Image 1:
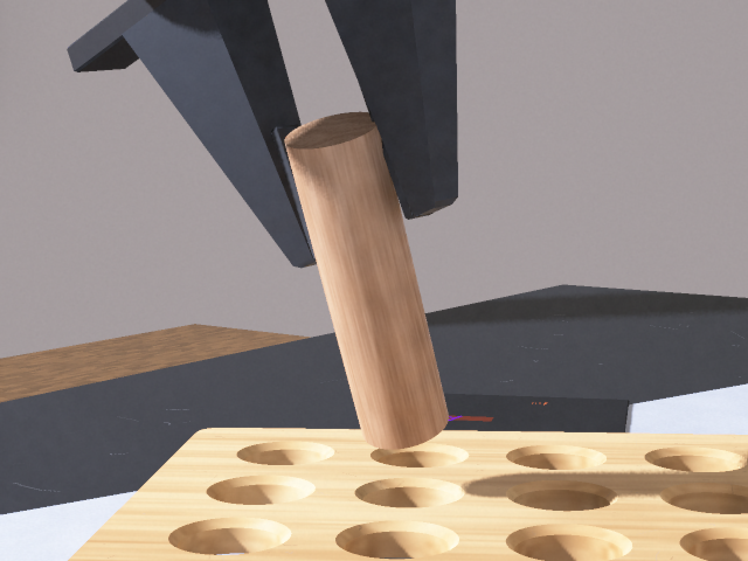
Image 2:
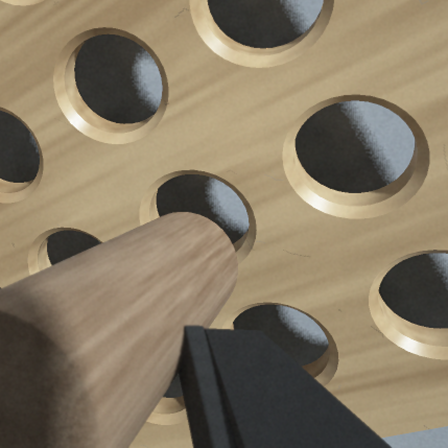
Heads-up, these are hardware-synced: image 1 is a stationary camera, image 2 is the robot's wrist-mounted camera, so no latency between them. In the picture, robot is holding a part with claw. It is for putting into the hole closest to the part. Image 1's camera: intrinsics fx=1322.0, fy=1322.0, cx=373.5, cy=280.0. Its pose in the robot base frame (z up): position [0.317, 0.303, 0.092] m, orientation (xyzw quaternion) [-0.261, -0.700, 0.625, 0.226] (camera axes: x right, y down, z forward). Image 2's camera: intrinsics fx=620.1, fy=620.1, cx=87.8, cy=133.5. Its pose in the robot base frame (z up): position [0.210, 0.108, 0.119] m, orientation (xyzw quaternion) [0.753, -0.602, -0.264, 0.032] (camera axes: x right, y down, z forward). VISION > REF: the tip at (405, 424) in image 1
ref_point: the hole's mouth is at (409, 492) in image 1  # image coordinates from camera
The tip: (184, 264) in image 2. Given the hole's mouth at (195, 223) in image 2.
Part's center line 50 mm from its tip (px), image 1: (346, 189)
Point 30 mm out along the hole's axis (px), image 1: (408, 340)
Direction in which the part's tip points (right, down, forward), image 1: [0.22, 0.88, 0.41]
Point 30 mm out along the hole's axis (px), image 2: (151, 328)
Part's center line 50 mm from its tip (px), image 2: (55, 372)
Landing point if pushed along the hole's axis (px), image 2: (201, 224)
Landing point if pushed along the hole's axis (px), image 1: (405, 491)

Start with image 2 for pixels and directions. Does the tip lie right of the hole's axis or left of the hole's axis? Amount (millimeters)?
Right, 0.9 mm

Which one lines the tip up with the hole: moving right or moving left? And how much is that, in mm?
Left, 0.9 mm

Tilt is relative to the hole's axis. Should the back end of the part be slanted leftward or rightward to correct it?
It should be slanted rightward.

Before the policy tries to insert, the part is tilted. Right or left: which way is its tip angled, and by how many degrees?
Right, 8 degrees

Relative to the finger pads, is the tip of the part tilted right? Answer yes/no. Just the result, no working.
Yes

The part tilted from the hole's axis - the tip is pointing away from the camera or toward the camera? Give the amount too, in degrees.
Away, 20 degrees

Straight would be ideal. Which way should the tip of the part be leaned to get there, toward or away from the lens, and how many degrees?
Toward the lens, 20°

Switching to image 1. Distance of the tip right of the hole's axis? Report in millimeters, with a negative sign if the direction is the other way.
-0.7

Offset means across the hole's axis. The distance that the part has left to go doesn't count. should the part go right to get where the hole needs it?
yes

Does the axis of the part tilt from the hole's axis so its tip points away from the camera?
Yes
